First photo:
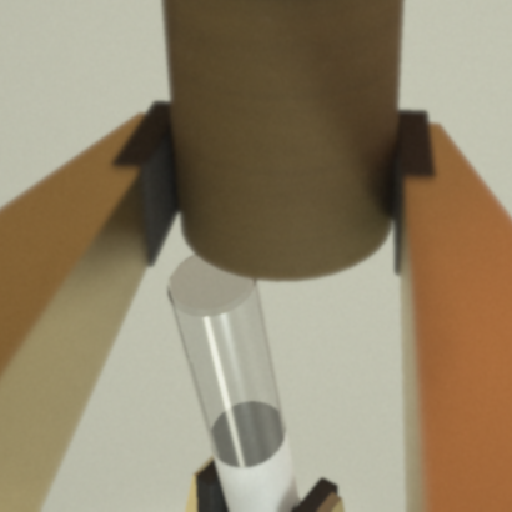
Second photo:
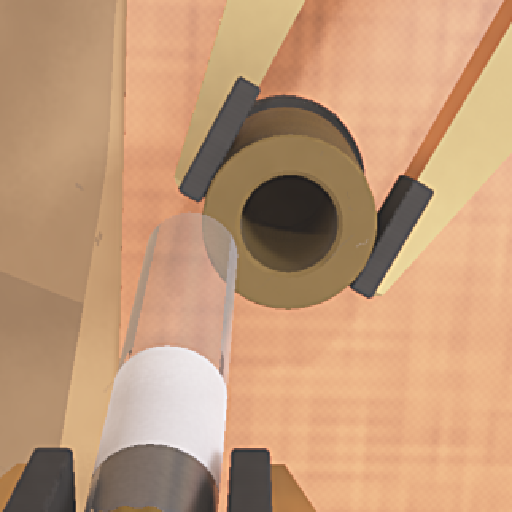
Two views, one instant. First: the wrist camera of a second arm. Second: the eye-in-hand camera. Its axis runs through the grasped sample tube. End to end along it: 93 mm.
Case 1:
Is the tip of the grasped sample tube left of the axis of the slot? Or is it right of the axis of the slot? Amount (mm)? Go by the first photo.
12.6 mm left
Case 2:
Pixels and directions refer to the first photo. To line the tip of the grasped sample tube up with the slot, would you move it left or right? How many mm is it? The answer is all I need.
12.6 mm right
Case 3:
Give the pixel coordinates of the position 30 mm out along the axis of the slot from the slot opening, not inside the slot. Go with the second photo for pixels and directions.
(294,265)
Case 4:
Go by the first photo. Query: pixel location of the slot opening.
(287,218)
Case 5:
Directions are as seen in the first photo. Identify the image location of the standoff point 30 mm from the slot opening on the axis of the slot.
(290,367)
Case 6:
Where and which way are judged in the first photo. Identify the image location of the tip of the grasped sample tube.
(211,278)
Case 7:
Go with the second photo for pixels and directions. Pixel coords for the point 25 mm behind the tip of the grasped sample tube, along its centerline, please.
(181,323)
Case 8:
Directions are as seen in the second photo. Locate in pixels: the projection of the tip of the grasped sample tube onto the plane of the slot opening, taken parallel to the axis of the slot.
(197,229)
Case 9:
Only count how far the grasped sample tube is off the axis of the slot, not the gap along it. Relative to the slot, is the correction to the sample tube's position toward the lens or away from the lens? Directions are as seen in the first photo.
Toward the lens
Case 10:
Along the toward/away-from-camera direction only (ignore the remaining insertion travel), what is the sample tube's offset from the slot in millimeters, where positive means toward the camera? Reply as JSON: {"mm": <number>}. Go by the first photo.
{"mm": -11.0}
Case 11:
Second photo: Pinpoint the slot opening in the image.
(289,225)
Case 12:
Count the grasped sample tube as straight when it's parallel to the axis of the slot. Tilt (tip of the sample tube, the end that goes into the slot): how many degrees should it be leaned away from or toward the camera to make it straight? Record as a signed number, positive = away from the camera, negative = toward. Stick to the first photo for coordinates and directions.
9°
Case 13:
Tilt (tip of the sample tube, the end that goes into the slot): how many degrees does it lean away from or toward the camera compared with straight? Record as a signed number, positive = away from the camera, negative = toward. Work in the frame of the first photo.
-9°
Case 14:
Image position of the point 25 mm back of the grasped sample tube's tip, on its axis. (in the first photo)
(232,369)
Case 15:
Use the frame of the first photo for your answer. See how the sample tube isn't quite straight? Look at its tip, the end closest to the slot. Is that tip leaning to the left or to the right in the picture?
Left
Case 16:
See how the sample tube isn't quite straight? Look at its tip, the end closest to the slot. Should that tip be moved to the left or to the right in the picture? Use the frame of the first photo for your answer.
Right
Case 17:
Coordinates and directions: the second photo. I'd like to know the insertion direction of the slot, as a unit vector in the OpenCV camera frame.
[0.02, -0.40, 0.92]
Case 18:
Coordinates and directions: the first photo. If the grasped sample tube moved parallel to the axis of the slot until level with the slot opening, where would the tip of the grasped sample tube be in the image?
(204,184)
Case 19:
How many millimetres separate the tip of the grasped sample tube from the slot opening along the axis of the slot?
18.8 mm
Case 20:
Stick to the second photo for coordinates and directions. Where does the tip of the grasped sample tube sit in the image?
(192,253)
